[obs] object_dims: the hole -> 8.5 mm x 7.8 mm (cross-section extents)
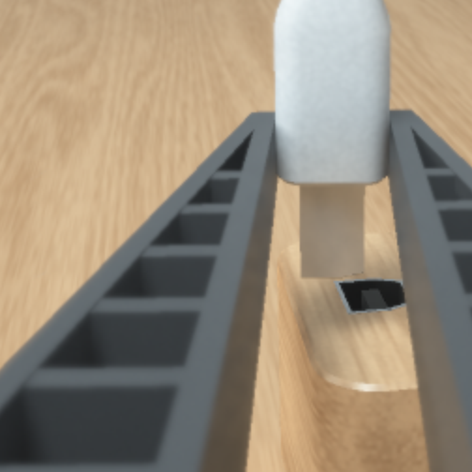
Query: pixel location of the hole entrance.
(375, 294)
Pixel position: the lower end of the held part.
(332, 262)
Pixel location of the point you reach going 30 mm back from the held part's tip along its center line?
(332, 16)
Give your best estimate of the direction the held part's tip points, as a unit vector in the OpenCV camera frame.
[0.00, 0.97, 0.24]
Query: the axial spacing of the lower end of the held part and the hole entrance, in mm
8.1 mm
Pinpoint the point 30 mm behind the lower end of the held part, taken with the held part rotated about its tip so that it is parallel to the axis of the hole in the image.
(329, 11)
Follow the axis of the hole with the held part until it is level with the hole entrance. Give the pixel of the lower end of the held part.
(332, 327)
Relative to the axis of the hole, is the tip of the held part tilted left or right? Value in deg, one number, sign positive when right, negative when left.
-1
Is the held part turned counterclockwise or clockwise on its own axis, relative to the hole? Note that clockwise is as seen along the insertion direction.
clockwise
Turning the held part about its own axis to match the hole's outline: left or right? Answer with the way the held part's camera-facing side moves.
right
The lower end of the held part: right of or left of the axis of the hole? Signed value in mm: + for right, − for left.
-5.2
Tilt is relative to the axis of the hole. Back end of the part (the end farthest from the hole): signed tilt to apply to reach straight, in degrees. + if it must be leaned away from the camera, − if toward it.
5°
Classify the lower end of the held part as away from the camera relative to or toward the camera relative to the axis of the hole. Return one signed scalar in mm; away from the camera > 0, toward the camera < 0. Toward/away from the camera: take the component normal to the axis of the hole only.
-9.0
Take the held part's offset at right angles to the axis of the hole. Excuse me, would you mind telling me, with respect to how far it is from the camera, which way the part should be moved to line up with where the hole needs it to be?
Farther from the camera
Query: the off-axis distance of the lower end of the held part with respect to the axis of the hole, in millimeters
10.4 mm
